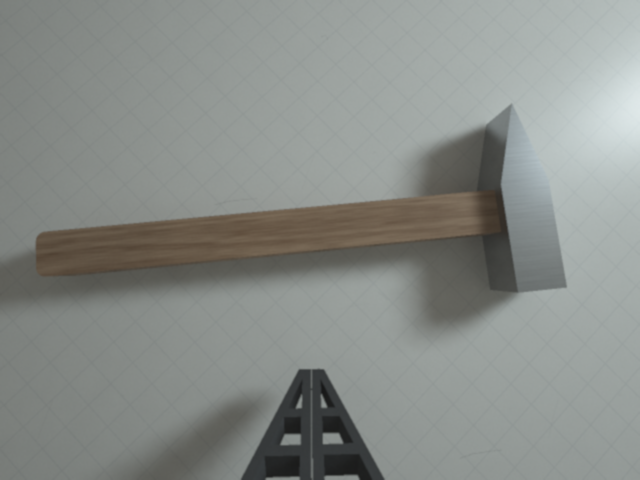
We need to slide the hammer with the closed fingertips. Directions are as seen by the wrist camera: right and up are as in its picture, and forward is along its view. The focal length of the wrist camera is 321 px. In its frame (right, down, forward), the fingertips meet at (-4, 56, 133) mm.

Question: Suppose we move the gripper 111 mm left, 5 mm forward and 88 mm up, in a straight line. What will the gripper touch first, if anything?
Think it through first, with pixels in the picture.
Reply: Path of the gripper's tip: (311, 375) to (55, 167)
Height above the table: 13 mm to 13 mm
After 70 mm, a finger hits the hammer at (168, 263).
Answer: The hammer
